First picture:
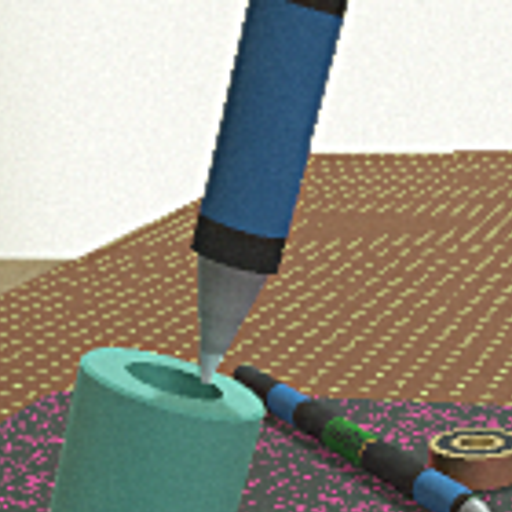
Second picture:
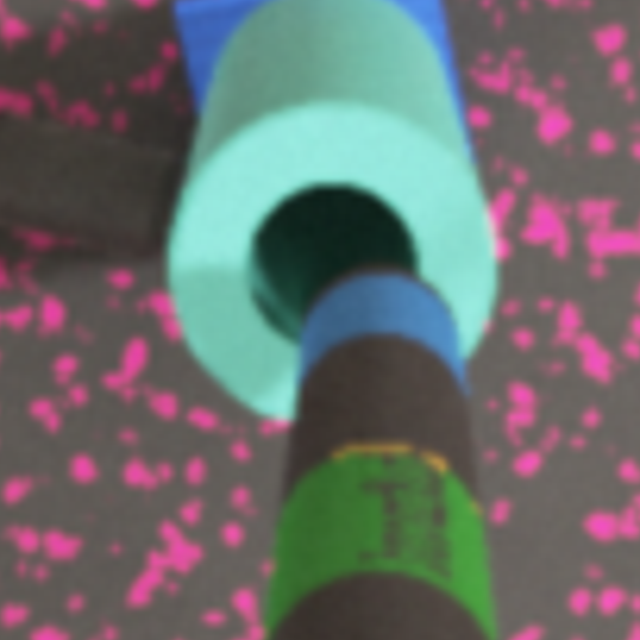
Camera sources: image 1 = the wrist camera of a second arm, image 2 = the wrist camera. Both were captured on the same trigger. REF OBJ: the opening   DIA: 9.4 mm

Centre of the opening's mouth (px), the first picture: (174, 380)
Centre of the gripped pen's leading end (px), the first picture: (204, 381)
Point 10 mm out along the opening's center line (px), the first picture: (201, 270)
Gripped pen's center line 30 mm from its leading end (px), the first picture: (292, 26)
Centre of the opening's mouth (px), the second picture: (332, 267)
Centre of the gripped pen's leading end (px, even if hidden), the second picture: (381, 310)
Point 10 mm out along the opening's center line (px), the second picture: (333, 297)
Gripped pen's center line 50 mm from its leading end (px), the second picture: (380, 500)
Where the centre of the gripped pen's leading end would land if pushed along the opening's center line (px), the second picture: (380, 310)
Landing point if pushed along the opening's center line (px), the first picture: (204, 383)
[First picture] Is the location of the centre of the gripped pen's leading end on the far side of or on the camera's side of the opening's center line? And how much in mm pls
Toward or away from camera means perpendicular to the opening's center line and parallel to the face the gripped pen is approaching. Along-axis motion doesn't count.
Far side, 2 mm
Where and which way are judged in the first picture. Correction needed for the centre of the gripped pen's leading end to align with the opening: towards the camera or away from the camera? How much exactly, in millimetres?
Towards, 2 mm
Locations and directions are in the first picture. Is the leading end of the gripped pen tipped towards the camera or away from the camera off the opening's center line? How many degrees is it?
Away, 0.9 deg
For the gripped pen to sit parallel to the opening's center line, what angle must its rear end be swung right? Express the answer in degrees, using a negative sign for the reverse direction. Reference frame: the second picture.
0.9
